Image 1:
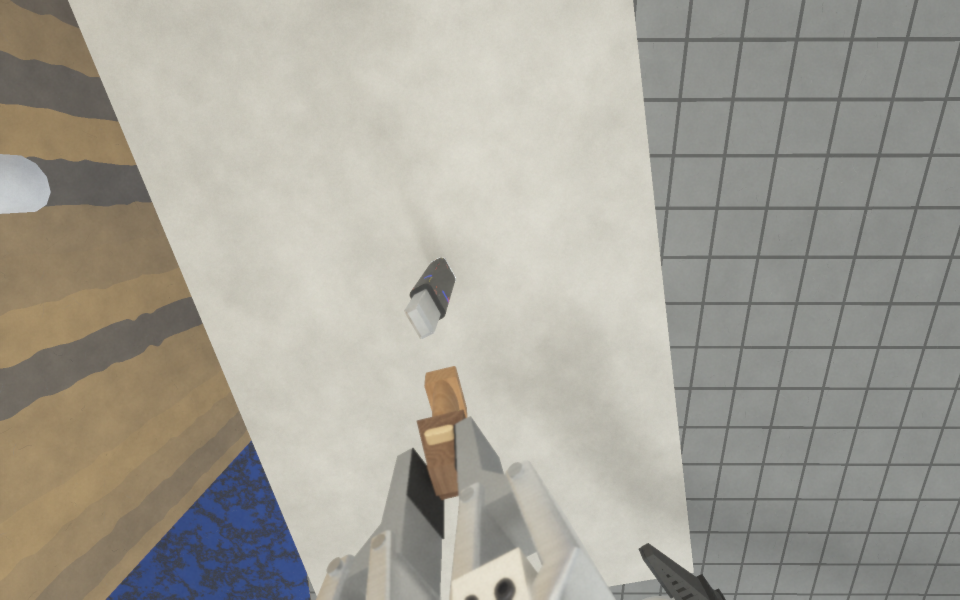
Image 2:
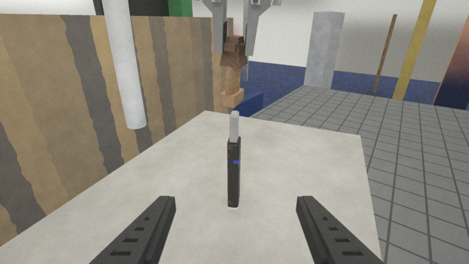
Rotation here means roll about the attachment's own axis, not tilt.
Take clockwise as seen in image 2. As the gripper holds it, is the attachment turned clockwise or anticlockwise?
Clockwise

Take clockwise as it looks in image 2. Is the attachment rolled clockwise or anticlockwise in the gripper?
Clockwise

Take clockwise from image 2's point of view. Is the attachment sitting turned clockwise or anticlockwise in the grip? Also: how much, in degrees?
17° clockwise

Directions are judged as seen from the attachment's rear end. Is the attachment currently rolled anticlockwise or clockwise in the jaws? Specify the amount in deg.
17° clockwise
